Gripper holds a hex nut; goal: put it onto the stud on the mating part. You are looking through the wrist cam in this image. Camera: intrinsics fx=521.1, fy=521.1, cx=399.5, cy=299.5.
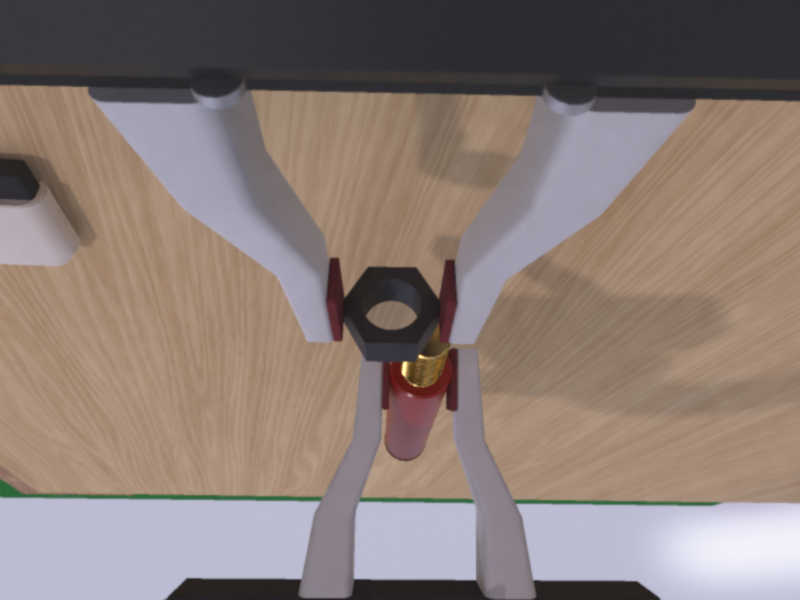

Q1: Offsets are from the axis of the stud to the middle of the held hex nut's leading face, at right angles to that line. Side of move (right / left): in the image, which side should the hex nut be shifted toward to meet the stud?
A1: Right
